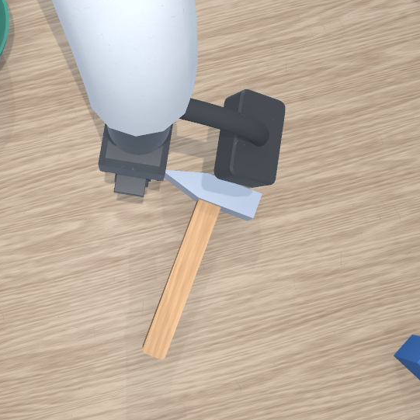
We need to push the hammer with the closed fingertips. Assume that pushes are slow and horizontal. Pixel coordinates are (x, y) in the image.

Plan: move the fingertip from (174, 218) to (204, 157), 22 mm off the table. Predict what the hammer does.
It slides, and turns clockwise by about 45° (seen from above).
